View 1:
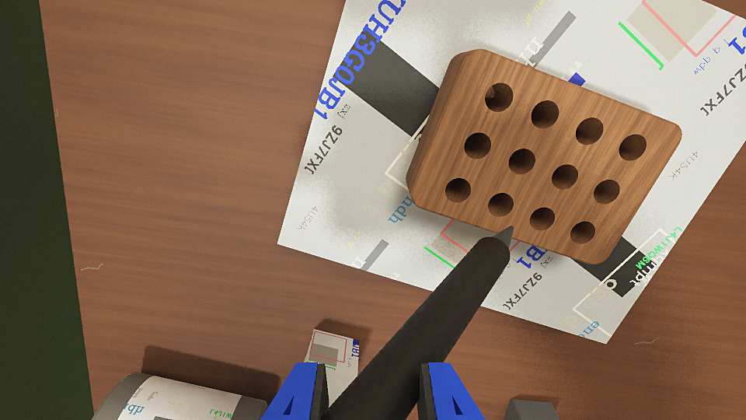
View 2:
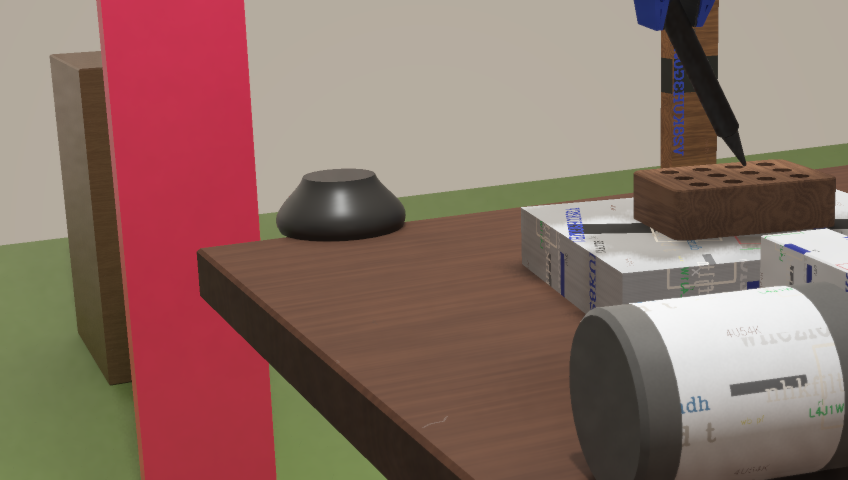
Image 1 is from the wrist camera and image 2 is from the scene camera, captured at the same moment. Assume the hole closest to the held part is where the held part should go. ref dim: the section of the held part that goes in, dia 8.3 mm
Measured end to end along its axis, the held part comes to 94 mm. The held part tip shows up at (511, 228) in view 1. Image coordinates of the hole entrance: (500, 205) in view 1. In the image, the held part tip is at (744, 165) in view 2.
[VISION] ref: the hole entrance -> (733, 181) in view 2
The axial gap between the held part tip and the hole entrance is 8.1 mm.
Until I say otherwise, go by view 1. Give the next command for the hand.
Tilt the held part's tail end 34° to the right and 2° toward the top of the picture, pivoting on its tip. Move the held part 1.7 mm to the left and 5.5 mm toward the top of the picture. Then guide it straight in.
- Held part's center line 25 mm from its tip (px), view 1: (487, 258)
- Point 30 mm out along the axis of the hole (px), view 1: (535, 240)
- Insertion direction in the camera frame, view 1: [0.00, -0.34, 0.94]
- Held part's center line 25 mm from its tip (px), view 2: (724, 123)
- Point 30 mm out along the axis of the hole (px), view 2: (734, 115)
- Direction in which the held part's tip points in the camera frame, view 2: [0.48, 0.71, 0.51]
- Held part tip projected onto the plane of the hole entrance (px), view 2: (744, 182)
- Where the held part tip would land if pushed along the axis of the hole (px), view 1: (503, 219)
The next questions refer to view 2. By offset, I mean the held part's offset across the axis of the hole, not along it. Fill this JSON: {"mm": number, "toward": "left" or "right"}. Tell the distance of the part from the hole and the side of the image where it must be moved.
{"mm": 5.1, "toward": "left"}
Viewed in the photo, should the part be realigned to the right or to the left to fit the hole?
Left
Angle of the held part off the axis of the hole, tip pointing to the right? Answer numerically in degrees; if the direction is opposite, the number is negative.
21
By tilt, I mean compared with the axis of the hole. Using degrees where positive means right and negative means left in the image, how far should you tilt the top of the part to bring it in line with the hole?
21°
